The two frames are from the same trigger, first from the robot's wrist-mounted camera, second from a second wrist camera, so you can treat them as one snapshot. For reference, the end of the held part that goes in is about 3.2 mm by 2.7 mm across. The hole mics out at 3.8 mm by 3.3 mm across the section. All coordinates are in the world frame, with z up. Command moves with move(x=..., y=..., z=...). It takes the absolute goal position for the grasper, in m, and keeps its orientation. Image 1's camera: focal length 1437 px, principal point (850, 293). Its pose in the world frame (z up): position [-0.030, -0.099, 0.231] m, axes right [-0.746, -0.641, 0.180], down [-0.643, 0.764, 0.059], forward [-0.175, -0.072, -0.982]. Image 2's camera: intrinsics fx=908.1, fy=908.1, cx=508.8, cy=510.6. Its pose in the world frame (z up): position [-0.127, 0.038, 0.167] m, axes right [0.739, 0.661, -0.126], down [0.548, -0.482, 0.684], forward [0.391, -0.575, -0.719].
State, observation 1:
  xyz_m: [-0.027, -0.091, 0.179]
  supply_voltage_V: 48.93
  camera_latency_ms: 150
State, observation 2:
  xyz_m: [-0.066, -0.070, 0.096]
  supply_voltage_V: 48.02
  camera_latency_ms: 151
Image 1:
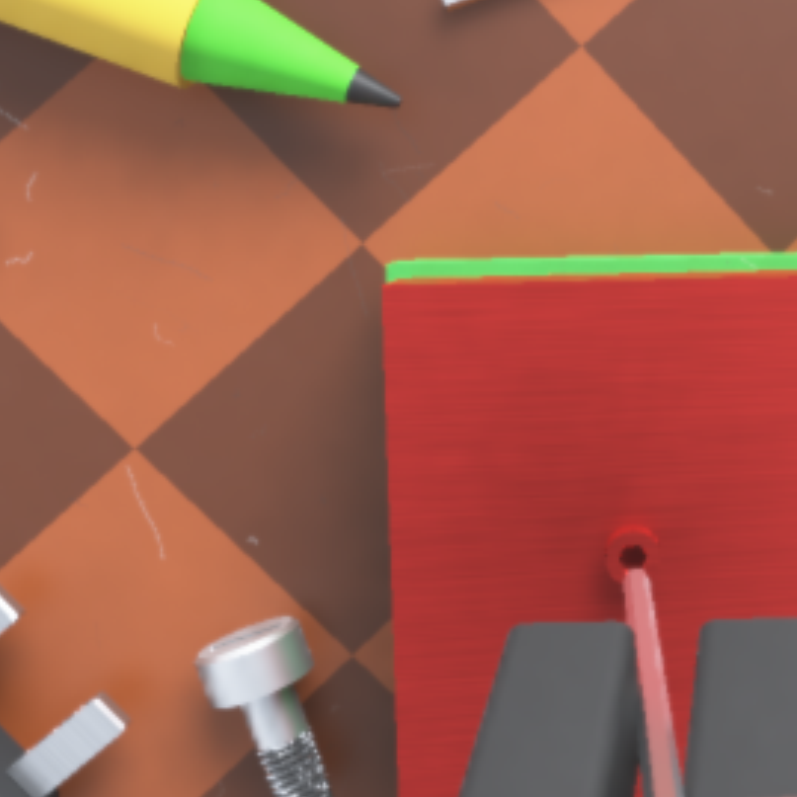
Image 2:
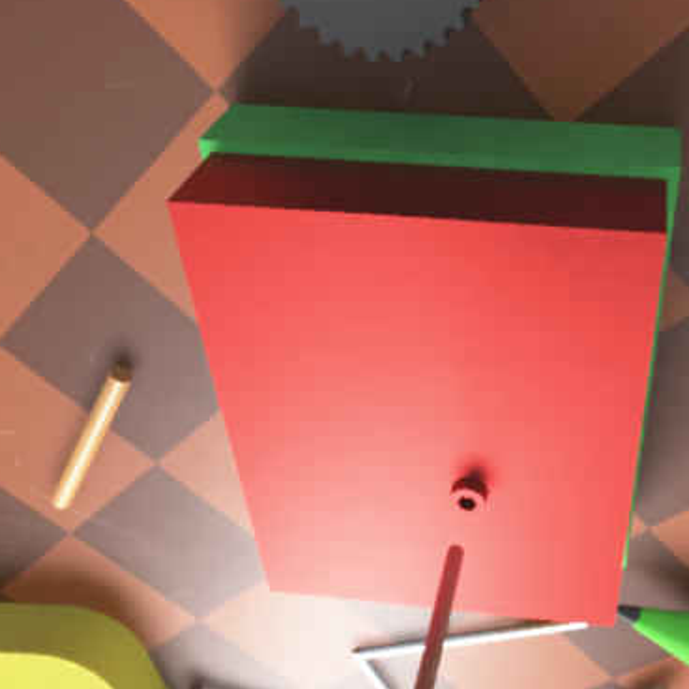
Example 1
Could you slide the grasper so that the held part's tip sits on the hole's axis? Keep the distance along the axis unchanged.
move(x=-0.066, y=-0.070, z=0.096)
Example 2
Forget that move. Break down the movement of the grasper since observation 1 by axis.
[-0.039, 0.021, -0.083]
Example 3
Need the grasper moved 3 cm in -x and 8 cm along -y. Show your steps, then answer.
Now at [-0.066, -0.070, 0.096]
Move by [-0.030, -0.080, 0.000]
x: -0.066 - 0.030 = -0.096
y: -0.070 - 0.080 = -0.150
z: 0.096 + 0.000 = 0.096
=> move(x=-0.096, y=-0.150, z=0.096)
